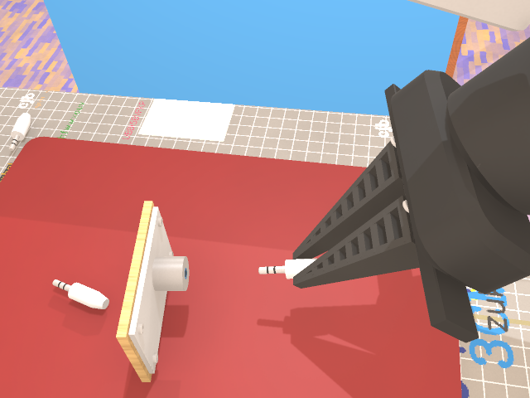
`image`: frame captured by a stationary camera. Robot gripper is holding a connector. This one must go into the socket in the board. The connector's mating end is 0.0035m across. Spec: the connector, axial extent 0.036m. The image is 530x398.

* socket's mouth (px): (185, 273)
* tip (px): (258, 270)
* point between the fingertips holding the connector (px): (296, 270)
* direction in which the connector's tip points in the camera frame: [-0.97, 0.07, 0.22]
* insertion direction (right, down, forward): [-1.00, 0.02, 0.06]
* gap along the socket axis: 37 mm
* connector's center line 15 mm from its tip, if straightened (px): (289, 270)
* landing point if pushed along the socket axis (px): (185, 271)
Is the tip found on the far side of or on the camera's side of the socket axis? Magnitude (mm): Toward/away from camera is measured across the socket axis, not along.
Hard to tell from this view: probably between 11 mm to the camera's side and 0 mm. A closer look or another angle would help.
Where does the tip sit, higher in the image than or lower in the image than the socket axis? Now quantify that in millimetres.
1 mm higher
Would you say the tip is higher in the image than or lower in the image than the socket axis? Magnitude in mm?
1 mm higher
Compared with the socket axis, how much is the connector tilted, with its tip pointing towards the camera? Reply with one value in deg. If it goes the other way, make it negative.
-9
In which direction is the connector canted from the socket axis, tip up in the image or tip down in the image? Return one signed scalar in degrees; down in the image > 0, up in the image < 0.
2
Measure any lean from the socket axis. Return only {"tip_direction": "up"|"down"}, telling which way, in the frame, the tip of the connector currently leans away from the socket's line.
{"tip_direction": "down"}
